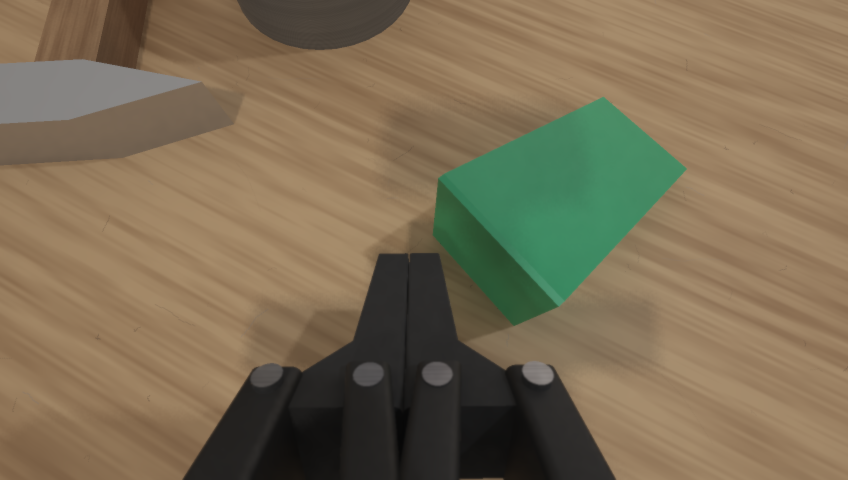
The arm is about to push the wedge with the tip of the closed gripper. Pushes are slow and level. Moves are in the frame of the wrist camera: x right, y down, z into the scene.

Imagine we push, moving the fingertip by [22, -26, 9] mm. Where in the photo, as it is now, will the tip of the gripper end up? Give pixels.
[488, 187]

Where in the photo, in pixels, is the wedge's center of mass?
[549, 208]

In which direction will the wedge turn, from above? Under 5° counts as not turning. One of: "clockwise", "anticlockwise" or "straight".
clockwise
